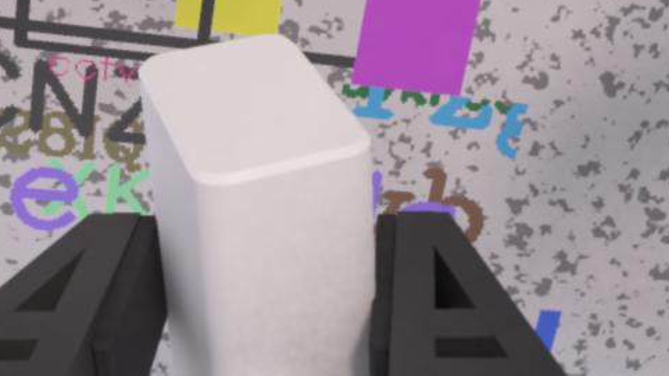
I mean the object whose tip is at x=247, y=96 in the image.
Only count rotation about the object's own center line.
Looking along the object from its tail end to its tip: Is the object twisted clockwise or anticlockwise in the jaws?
Clockwise
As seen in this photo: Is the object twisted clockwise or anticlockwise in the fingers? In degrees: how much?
24° anticlockwise
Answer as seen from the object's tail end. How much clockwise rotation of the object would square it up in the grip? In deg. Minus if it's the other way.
-24
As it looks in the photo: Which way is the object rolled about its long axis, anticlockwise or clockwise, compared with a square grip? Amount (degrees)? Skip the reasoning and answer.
24° anticlockwise
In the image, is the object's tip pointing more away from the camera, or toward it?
Toward
